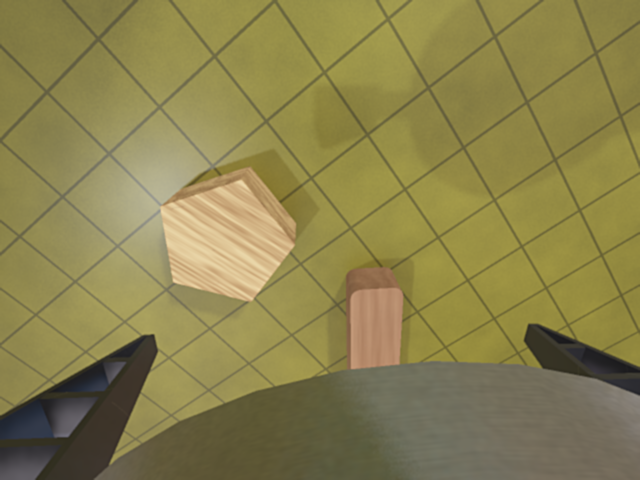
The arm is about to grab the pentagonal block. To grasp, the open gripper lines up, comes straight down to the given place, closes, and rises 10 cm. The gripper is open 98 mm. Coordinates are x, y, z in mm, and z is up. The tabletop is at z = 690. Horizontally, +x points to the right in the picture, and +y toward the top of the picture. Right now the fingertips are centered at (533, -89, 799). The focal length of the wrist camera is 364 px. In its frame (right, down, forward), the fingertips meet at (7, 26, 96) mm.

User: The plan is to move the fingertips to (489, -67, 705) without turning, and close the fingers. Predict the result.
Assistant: It slips out as the fingers close.

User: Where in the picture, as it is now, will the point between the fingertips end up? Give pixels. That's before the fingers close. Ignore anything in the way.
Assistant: (232, 174)

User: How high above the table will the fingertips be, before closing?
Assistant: 15 mm

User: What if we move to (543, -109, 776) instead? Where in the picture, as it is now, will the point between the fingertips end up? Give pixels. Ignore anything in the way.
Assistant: (365, 341)

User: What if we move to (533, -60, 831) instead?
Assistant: (372, 322)
